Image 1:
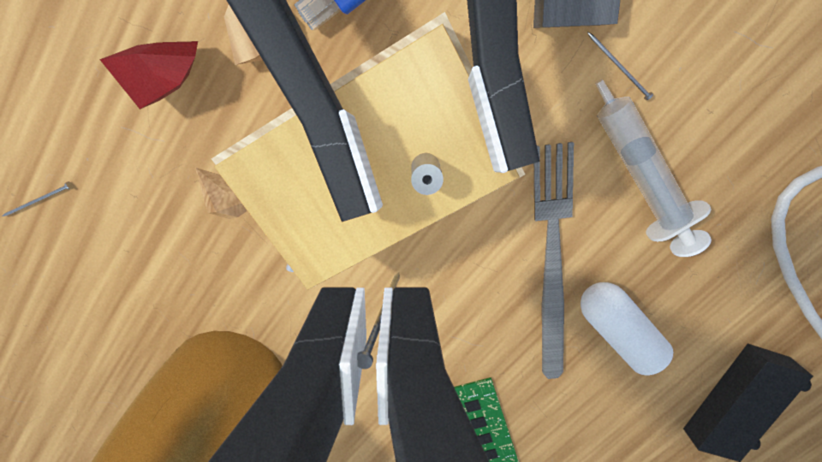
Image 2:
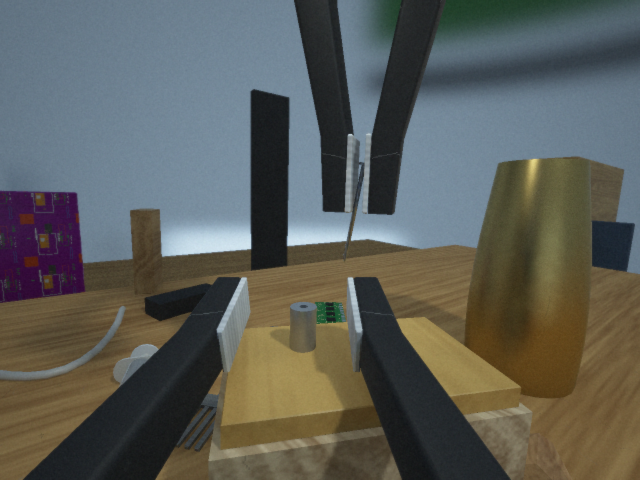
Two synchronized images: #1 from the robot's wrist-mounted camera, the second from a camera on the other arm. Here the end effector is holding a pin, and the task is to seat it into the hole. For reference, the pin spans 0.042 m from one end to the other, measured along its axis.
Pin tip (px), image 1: [398, 272]
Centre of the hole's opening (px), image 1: [427, 179]
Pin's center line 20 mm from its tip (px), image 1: [384, 307]
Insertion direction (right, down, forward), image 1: [0.00, -0.38, 0.92]
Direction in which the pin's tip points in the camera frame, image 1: [0.16, -0.37, 0.91]
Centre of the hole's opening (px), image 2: [303, 306]
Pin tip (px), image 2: [344, 262]
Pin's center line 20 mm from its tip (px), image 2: [353, 216]
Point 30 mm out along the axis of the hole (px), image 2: [305, 224]
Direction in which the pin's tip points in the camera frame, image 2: [-0.18, 0.97, 0.19]
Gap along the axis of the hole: 12.0 mm
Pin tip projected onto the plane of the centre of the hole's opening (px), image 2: [343, 289]
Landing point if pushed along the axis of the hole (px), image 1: [399, 255]

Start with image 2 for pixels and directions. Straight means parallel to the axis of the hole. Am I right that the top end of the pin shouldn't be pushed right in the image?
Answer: Yes

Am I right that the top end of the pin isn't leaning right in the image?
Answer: No

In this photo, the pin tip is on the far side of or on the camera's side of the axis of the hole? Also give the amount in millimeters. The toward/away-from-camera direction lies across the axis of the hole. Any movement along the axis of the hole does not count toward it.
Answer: 22.1 mm to the far side

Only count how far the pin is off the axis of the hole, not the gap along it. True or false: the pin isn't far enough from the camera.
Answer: False

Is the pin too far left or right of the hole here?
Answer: right

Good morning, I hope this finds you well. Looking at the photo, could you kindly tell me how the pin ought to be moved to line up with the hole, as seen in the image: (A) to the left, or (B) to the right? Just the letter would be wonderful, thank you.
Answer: A

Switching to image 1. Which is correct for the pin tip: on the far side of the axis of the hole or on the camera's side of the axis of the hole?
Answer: Far side

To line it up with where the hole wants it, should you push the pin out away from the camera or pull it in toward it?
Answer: Pull in
